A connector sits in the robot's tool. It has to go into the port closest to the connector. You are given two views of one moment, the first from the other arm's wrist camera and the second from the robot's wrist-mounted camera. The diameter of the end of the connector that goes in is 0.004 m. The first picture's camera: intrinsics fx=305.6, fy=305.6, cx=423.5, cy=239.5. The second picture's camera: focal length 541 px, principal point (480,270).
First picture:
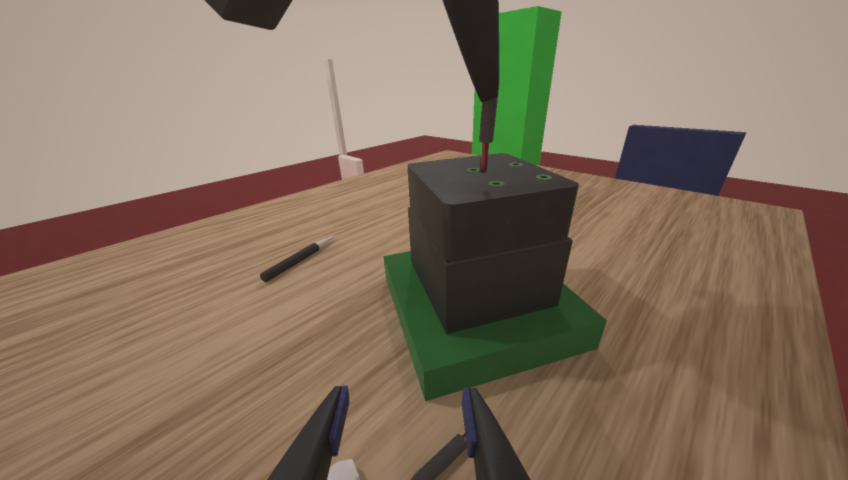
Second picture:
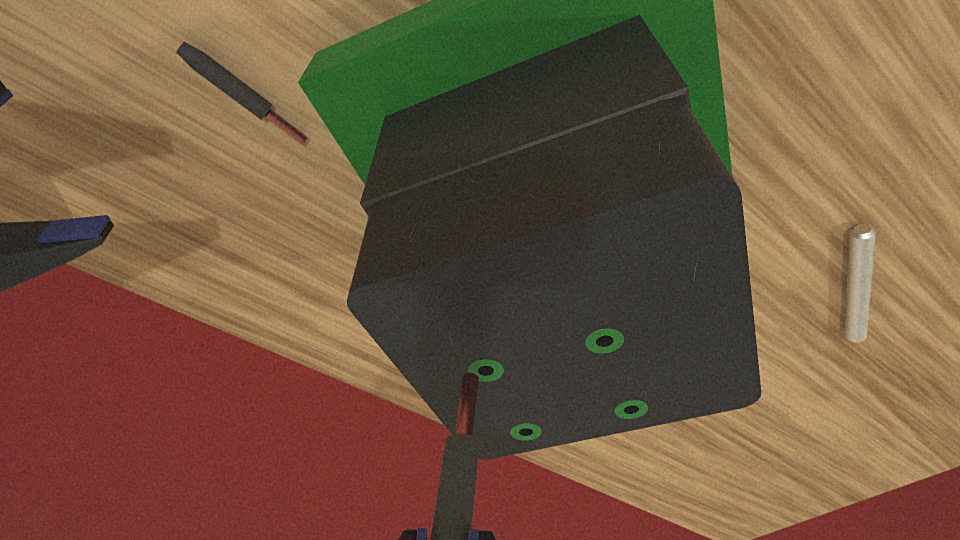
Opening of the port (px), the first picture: (496,183)
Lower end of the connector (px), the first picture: (482,172)
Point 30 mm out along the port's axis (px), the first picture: (500,131)
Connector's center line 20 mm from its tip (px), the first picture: (486,137)
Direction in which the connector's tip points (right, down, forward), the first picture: [0.02, 0.83, 0.56]
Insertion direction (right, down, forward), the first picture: [0.04, 0.88, 0.48]
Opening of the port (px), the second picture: (485,370)
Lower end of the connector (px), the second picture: (471,375)
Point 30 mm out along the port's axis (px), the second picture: (486,476)
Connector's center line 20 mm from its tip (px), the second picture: (461,450)
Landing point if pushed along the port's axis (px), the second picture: (471,350)
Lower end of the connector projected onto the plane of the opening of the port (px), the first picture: (482,185)
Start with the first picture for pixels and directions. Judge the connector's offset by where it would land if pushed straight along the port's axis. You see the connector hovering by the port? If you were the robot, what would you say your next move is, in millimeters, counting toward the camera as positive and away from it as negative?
-4.7 mm
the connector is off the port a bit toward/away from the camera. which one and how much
toward, 4.7 mm
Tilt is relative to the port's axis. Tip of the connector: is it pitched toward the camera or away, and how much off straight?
Away, 5°
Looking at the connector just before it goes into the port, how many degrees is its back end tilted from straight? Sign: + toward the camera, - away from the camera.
+5°
